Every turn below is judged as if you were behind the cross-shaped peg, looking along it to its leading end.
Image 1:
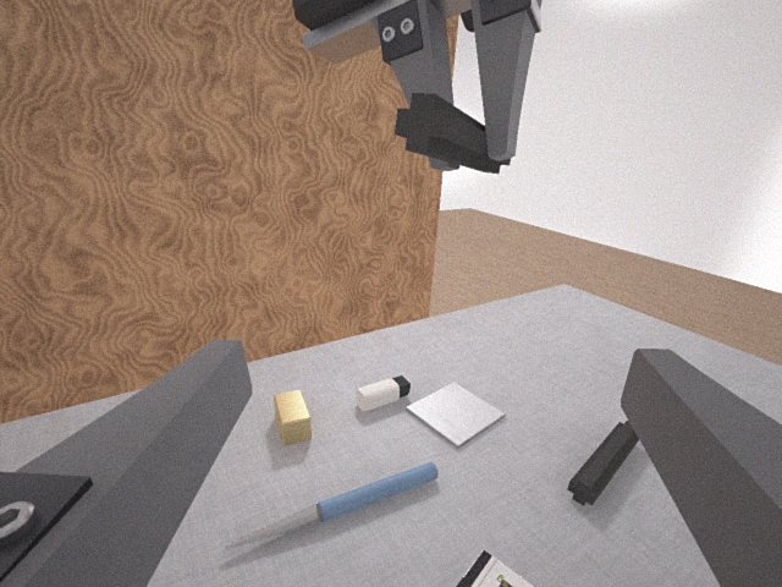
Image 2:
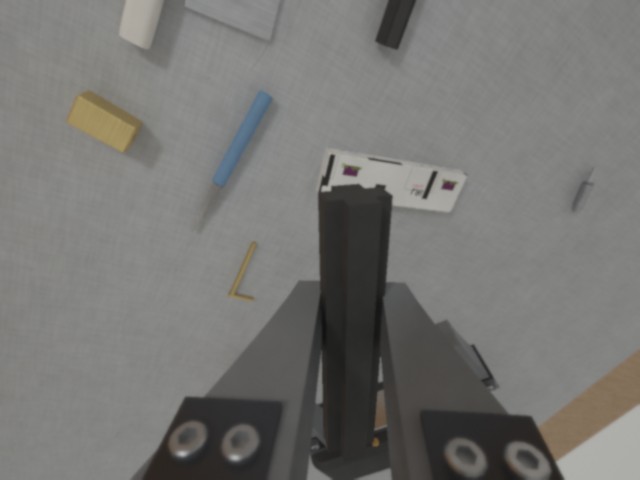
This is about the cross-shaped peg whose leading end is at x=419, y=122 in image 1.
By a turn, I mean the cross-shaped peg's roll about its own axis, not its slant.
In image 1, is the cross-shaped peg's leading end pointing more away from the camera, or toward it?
Toward

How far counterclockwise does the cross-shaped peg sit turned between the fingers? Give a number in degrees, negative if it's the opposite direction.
17
